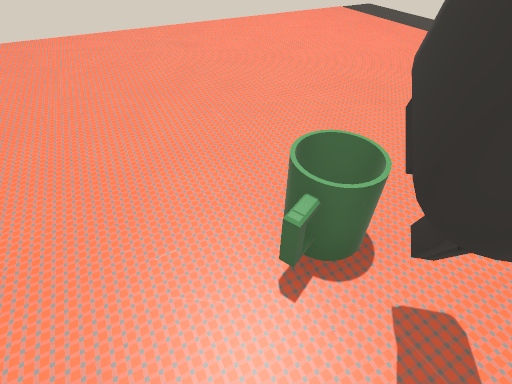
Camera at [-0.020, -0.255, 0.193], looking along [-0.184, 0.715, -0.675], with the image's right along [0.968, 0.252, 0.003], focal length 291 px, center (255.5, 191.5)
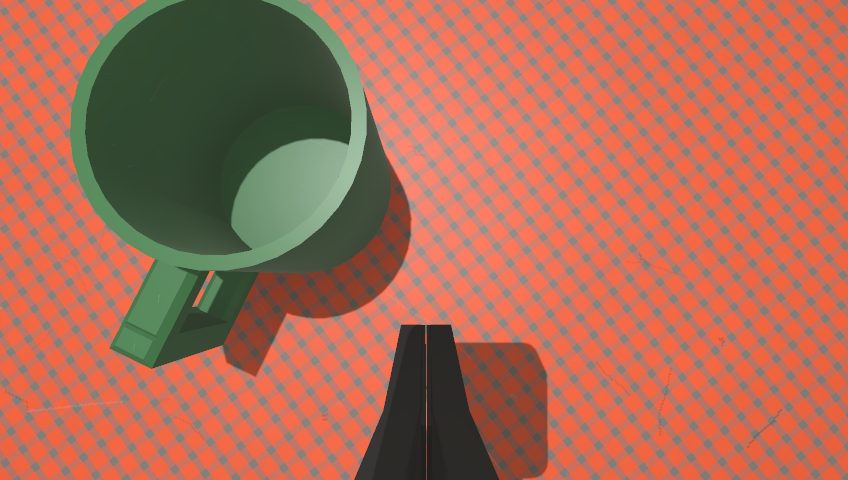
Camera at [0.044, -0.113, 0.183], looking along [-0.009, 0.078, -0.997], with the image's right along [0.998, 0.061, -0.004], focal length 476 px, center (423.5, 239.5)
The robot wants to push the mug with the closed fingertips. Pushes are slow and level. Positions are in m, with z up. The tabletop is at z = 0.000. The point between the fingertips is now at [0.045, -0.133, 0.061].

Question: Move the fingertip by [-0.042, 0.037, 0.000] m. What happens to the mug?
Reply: It slides along with almost no turn.
